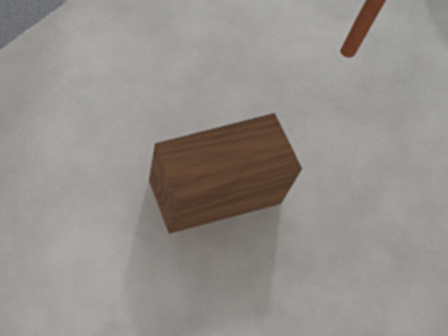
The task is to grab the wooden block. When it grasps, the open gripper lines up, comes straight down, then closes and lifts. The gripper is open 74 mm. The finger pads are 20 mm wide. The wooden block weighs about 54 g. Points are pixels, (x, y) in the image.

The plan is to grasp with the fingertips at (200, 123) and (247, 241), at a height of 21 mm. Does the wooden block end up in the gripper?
Yes.
